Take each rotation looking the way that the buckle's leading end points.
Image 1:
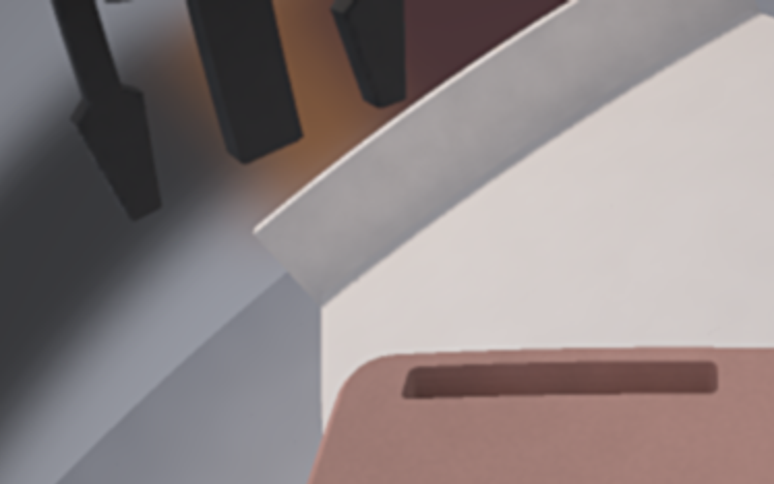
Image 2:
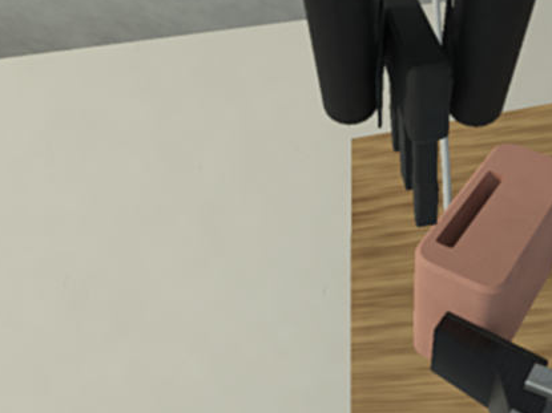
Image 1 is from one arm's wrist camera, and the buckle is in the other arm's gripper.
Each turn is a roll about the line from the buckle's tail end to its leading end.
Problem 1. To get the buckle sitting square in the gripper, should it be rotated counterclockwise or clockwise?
clockwise
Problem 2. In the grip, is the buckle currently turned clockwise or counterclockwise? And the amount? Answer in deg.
12° counterclockwise
